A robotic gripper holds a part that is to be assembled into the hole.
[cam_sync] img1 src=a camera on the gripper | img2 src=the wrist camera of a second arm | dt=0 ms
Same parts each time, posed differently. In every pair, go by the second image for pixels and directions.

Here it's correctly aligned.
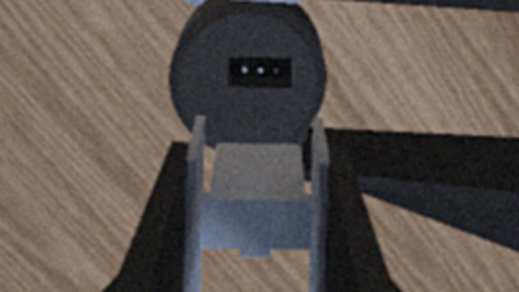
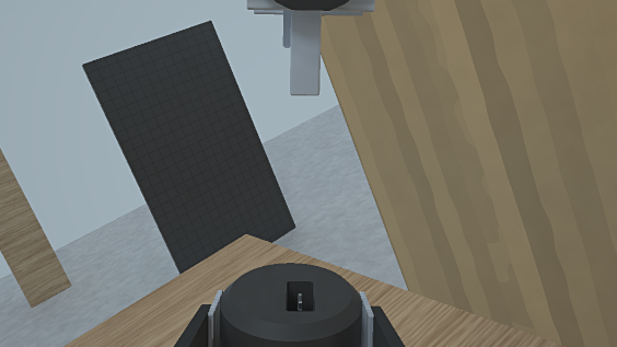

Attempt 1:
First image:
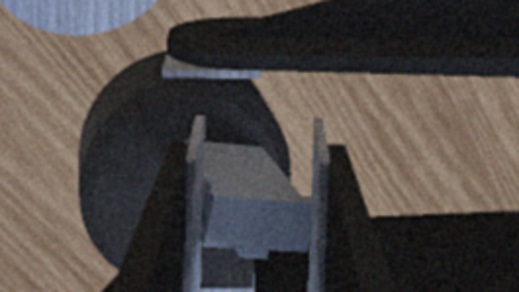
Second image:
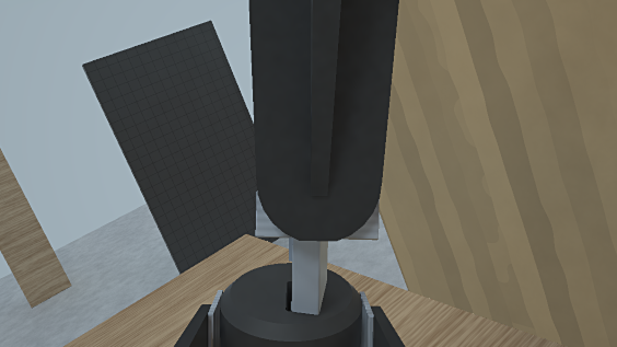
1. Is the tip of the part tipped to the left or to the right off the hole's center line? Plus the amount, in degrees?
0°
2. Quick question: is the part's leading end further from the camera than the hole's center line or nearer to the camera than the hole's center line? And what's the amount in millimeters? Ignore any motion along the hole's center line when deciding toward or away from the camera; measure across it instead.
1.6 mm nearer
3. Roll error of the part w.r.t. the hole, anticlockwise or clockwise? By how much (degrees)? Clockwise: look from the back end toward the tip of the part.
11° clockwise
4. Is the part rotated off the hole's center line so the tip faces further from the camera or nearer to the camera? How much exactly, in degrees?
7° further

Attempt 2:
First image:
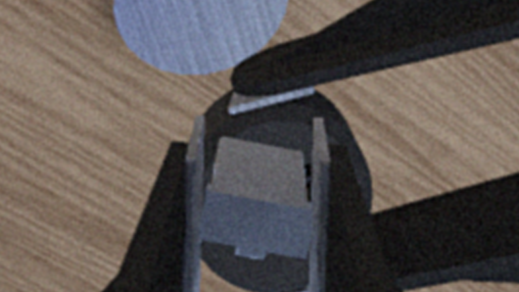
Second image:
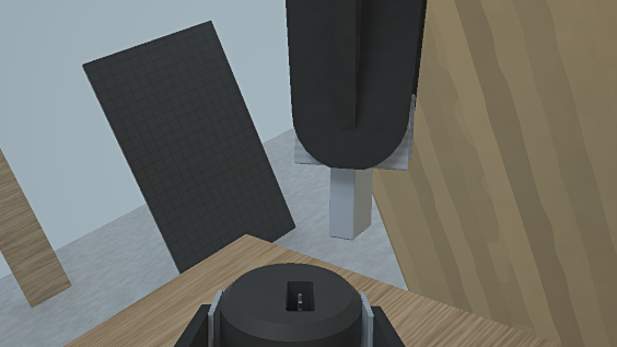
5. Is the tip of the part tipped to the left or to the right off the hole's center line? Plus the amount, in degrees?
0°
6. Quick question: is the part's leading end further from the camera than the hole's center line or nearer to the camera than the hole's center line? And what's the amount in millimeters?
4.3 mm further
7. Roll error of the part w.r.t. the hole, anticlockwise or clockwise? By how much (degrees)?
27° clockwise
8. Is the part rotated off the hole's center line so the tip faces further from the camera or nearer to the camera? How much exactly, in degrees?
5° nearer

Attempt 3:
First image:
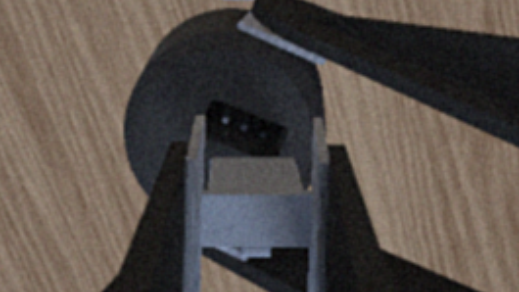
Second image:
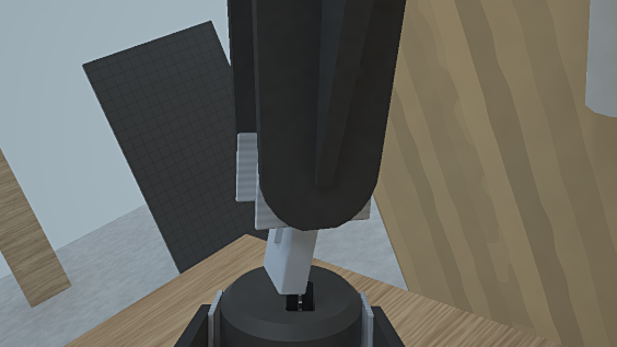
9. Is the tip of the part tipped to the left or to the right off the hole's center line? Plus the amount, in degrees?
10° left
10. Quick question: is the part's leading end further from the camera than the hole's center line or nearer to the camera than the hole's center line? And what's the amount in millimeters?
3.1 mm nearer
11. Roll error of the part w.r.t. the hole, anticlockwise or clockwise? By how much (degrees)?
20° anticlockwise
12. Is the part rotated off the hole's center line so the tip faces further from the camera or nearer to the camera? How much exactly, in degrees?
1° further

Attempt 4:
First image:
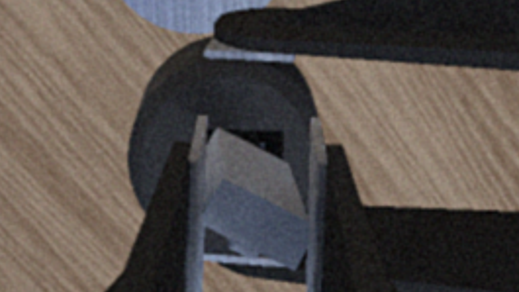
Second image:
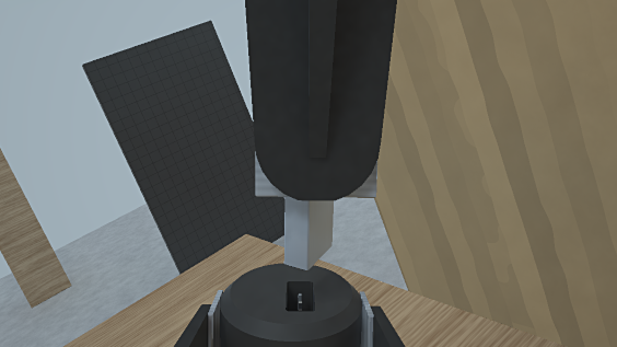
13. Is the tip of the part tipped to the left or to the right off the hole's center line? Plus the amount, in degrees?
0°
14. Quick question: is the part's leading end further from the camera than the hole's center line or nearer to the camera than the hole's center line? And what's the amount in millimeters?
0.0 mm
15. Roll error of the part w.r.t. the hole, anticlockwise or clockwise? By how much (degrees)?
28° clockwise
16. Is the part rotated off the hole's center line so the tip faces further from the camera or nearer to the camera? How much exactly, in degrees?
5° further
